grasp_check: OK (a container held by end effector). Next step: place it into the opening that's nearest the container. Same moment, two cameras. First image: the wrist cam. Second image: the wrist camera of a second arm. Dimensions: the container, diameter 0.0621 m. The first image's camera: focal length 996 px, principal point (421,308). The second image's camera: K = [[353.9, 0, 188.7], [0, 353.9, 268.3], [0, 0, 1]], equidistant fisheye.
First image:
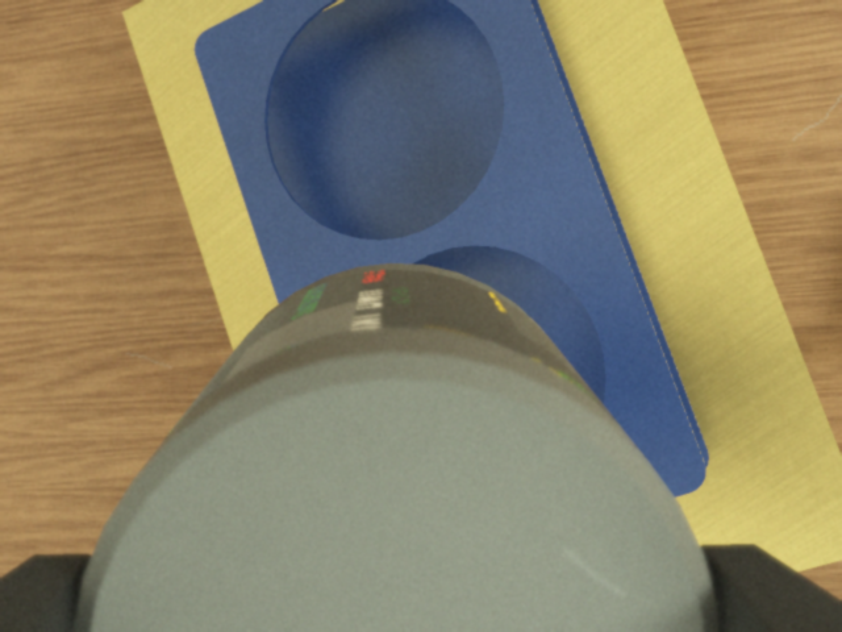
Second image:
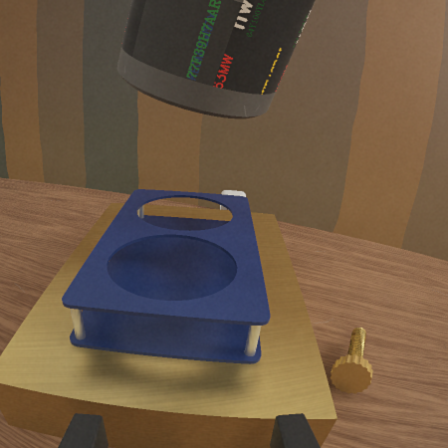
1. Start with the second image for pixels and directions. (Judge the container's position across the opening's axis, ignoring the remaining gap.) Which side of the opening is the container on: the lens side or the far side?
the lens side
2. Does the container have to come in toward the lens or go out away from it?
out
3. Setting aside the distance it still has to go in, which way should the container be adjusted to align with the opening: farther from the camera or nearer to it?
Farther
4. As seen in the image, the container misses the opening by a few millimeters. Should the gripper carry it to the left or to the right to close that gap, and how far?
To the left, 6.4 mm
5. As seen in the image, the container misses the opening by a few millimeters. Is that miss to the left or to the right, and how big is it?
To the right, 6.4 mm
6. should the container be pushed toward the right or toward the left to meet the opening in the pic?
toward the left
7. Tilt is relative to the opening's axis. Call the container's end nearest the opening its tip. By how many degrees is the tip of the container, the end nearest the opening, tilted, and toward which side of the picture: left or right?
13° to the left
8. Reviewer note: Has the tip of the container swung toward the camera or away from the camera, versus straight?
The tip has swung 17° away from the camera.
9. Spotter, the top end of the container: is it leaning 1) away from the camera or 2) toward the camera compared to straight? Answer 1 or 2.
2
